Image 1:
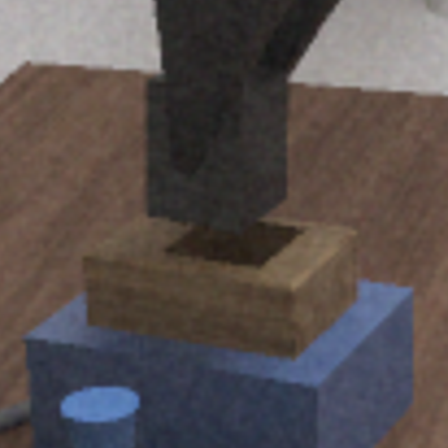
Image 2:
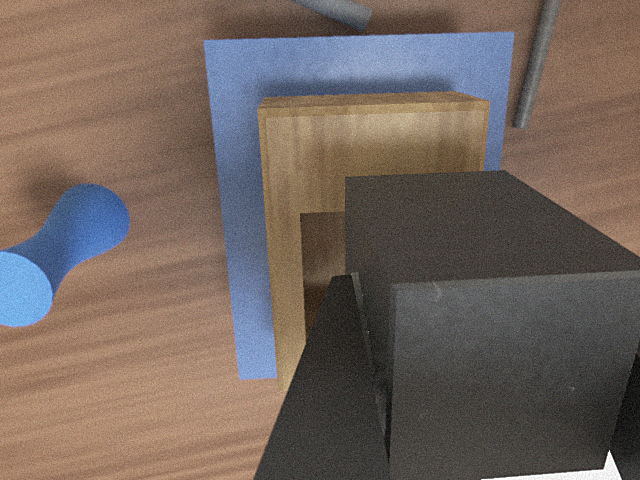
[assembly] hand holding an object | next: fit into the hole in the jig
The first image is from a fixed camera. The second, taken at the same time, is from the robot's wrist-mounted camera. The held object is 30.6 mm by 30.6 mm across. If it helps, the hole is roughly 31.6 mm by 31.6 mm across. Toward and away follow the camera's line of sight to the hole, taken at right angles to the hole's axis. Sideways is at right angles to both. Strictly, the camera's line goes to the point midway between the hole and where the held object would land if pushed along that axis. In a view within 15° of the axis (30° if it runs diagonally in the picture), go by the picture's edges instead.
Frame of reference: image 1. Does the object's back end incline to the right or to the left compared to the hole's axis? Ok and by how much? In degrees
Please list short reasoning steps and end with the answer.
Leading end at (217,208)
20 mm back along its center line: (217,147)
If it were straight, that would be at (215,147)
The difference has a component of 2.7 px to the right
At about 3.45 px/mm, that's 2.7 / 3.45 = 0.8 mm
Its back end leans asin(0.8 / 20) = 2° that way, so its leading end points to the left
Final answer: right, 2°

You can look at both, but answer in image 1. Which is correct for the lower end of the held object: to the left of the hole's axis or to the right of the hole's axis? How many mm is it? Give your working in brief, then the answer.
Leading end at (217,208), hole at (234,240)
Gap along the axis ≈ 5.7 mm
Pushed straight in, it lands at (218,226)
Its miss has a component of 16.2 px to the left
Scale that way ≈ 3.42 px/mm
Offset = 16.2 / 3.42 = 4.7 mm
Final answer: left, 4.7 mm

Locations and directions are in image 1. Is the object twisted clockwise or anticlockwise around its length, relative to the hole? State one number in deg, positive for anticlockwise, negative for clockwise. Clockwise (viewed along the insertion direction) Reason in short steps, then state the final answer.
Across its leading end, its midline runs from (173,200) to (262,217)
Matched to the hole, that would run from (173,200) to (262,217)
So it's rolled about 0°
Final answer: 0

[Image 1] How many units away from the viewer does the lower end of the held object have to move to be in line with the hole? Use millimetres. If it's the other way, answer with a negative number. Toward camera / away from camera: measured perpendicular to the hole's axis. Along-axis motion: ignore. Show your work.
Image 1: leading end at (217,208), hole at (234,240)
Image 2: leading end at (420,246), hole at (375,278)
Let g be the gap along the axis, d the offset away from image 1's camera, and s the offset to the right in image 1
s ≈ -4.7 mm
In image 1 it looks 10.0 mm out along the axis: 0.92 g + 0.4 d = 10.0
In image 2 it looks 10.7 mm across the axis (right is positive): 0.98 d + 0.18 s = 10.7
Solving: g = 5.7 mm, d = 11.8 mm
Final answer: -11.8

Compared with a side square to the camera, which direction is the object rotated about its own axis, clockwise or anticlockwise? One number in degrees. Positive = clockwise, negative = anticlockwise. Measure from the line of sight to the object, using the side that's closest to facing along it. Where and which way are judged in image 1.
27
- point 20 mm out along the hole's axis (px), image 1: (232,179)
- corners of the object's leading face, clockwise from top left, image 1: (148,216), (196,184), (284,201), (239,234)
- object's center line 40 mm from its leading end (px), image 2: (500,372)
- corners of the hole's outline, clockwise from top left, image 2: (299,213), (451,206), (442,337), (305,344)
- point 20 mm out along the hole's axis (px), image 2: (391,326)
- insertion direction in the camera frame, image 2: [-0.05, -0.36, 0.93]
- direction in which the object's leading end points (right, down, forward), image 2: [-0.08, -0.39, 0.92]
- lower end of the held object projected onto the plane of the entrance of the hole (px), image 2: (414,235)
